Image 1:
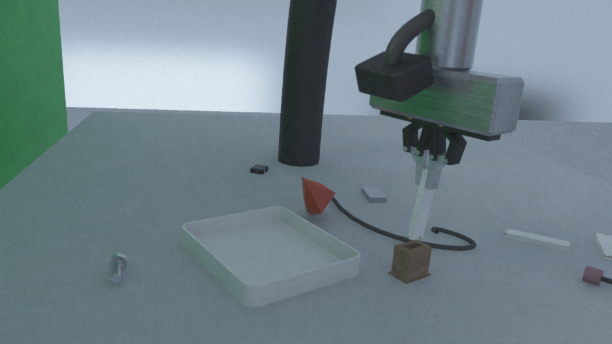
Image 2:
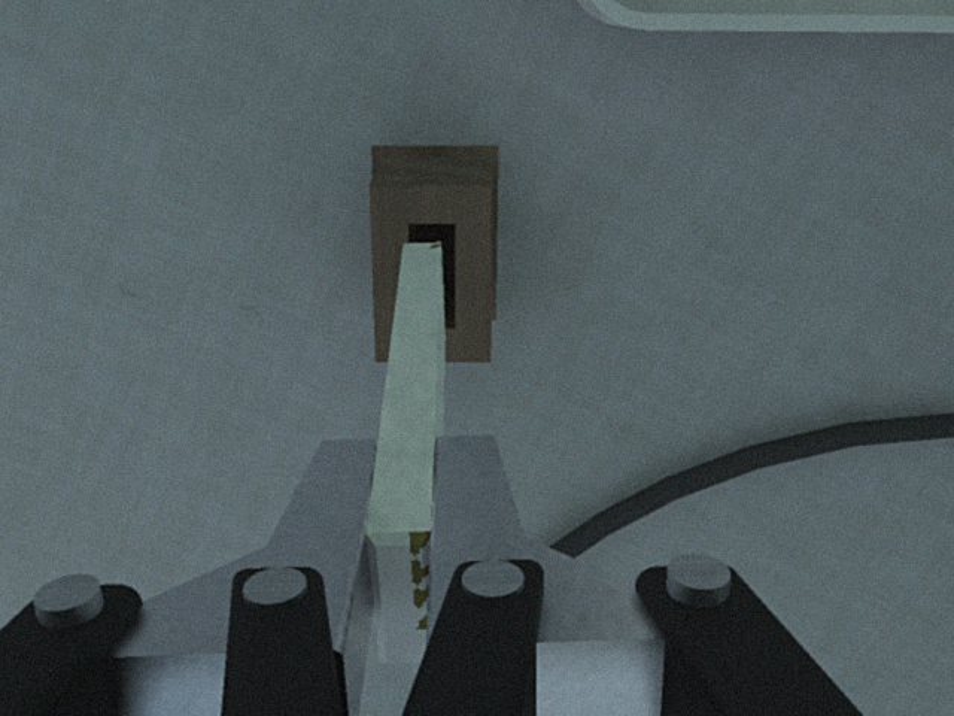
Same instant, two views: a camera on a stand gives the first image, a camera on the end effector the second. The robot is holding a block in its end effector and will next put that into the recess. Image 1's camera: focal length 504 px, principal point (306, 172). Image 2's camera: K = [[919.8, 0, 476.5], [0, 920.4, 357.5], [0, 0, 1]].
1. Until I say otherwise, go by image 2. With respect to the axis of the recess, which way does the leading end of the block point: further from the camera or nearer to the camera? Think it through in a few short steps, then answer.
If it were straight, the block would be seen about 17° from end-on
It's seen about 25° from end-on
Its back end leans 25 - 17 = 8° further from the camera, so its leading end points nearer to the camera
So: nearer
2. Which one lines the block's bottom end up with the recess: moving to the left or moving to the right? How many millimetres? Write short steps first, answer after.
Leading end at (425, 289), recess at (432, 277)
Gap along the axis ≈ 7.5 mm
Pushed straight in, it lands at (426, 276)
Its miss has a component of 5.9 px to the left
Scale that way ≈ 6.07 px/mm
Offset = 5.9 / 6.07 = 1.0 mm
So: 1.0 mm right
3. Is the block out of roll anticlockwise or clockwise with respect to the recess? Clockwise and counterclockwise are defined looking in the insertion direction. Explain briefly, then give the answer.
Across its leading end, its midline runs from (412, 289) to (438, 288)
Matched to the recess, that would run from (412, 289) to (438, 289)
So it's rolled about 2° anticlockwise
So: anticlockwise
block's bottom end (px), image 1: (414, 239)
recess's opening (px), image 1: (413, 245)
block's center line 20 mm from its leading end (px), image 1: (419, 219)
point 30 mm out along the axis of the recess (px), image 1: (417, 216)
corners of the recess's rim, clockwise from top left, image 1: (403, 246), (416, 242), (422, 245), (409, 249)
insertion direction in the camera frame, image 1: [-0.06, 0.96, 0.29]
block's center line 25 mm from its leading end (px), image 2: (419, 368)
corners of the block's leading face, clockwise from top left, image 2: (409, 246), (436, 245), (440, 329), (414, 330)
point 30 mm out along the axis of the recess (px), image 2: (426, 339)
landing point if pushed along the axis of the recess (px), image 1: (413, 246)
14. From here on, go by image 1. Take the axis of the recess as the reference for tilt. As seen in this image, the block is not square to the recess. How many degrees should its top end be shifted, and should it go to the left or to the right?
5 degrees, to the left
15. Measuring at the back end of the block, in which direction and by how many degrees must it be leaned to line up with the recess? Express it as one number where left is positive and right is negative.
+5°
